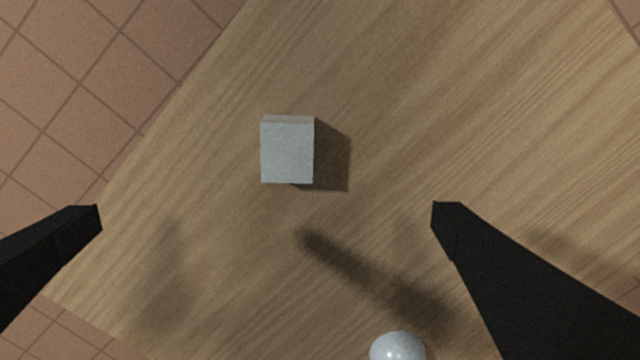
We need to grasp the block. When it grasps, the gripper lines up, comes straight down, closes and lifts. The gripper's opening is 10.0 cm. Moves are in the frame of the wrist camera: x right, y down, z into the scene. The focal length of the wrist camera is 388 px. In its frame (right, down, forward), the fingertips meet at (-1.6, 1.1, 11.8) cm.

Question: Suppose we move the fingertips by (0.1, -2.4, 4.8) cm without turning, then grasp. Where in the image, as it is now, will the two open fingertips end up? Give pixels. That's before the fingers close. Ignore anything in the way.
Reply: (167, 148) and (402, 147)

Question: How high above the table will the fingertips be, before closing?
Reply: 0.7 cm

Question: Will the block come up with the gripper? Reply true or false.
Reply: true

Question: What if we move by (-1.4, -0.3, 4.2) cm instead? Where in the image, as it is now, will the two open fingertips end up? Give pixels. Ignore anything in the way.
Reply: (123, 198) and (366, 196)

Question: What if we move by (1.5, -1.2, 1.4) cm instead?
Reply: (168, 175) and (463, 173)
